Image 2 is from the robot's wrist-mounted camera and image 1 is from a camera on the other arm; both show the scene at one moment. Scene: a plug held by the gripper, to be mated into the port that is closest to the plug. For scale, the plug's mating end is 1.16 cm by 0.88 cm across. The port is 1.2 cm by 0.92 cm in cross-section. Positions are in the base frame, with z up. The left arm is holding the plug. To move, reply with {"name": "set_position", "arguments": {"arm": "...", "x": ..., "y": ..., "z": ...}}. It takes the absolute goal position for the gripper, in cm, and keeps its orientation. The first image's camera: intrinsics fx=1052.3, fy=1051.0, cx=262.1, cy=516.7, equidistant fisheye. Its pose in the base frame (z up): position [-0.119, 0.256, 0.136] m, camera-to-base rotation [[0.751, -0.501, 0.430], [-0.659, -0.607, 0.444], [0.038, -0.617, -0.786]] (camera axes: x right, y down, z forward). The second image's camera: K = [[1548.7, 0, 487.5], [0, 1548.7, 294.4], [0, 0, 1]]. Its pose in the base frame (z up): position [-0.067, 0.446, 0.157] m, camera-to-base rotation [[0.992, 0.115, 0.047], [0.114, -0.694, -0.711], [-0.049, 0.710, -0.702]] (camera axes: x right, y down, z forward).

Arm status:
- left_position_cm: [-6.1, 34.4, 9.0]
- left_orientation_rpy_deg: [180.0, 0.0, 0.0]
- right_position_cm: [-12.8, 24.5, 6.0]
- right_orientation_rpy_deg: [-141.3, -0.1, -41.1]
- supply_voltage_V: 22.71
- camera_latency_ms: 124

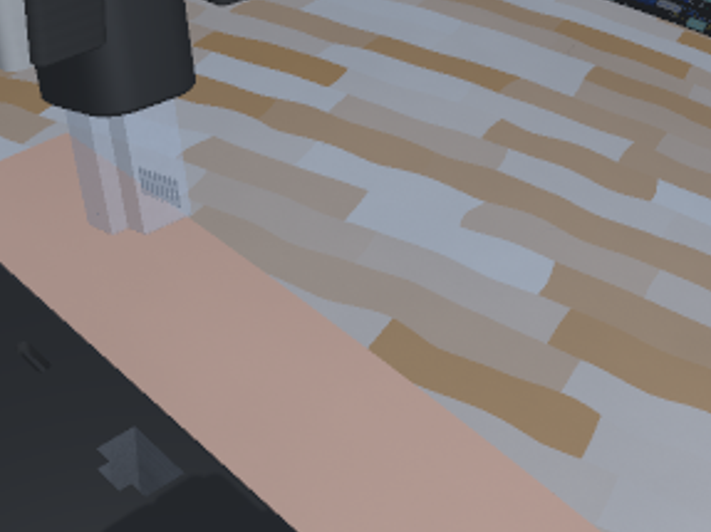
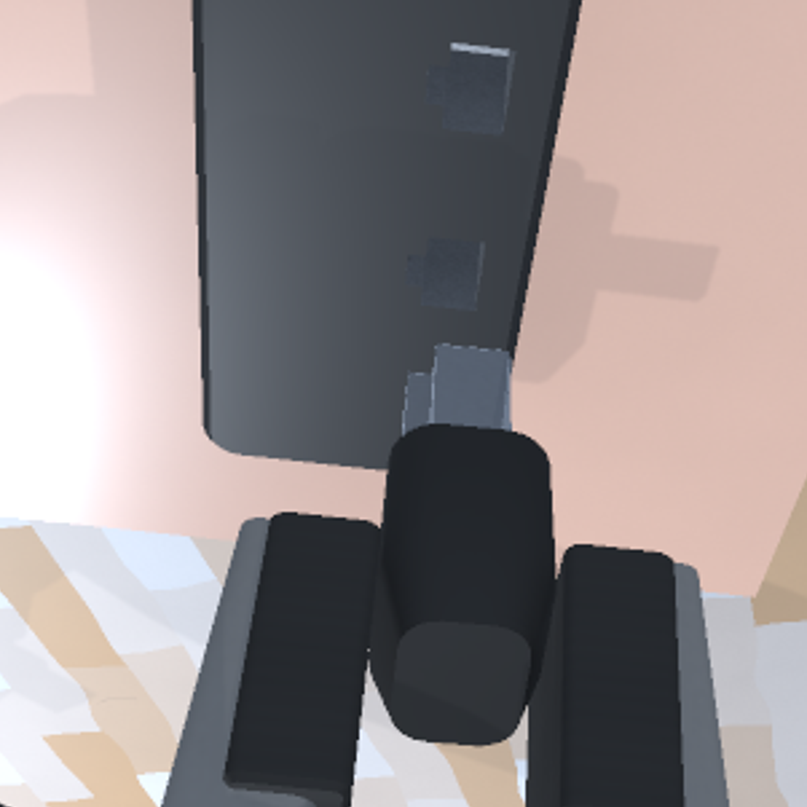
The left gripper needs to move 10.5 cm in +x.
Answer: {"name": "set_position", "arguments": {"arm": "left", "x": 4.4, "y": 34.4, "z": 9.0}}

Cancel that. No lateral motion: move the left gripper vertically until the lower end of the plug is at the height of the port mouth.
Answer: {"name": "set_position", "arguments": {"arm": "left", "x": -6.1, "y": 34.4, "z": 4.6}}
